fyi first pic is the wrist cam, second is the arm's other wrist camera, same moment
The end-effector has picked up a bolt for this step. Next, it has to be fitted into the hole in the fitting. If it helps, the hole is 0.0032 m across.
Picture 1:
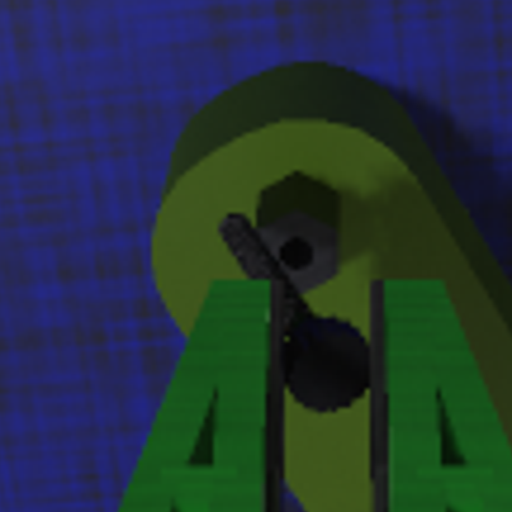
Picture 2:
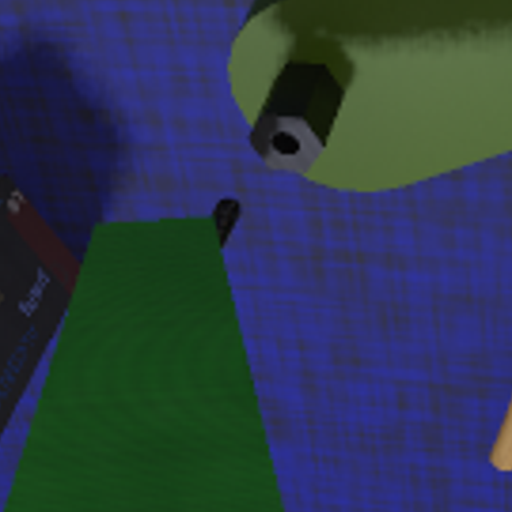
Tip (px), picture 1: (233, 226)
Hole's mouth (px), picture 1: (296, 253)
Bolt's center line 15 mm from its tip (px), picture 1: (287, 305)
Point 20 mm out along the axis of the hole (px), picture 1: (293, 346)
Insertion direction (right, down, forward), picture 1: [0.00, -0.39, 0.92]
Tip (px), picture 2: (229, 209)
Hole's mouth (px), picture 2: (285, 143)
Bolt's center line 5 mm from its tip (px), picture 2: (220, 225)
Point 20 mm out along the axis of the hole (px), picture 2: (235, 262)
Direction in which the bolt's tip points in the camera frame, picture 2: [0.24, -0.37, 0.90]
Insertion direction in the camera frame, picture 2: [0.31, -0.65, 0.69]
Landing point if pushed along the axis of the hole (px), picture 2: (244, 175)
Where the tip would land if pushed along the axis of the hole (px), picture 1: (236, 201)
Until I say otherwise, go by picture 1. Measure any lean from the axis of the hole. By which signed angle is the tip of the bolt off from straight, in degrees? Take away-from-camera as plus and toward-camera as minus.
-4°
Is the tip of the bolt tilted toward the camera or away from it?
toward
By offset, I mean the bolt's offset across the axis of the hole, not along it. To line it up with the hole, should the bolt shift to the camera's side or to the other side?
the other side
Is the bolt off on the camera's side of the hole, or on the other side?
the camera's side
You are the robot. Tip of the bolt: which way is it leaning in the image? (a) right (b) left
b
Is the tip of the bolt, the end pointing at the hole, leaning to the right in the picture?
No
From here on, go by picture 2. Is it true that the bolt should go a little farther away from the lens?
No
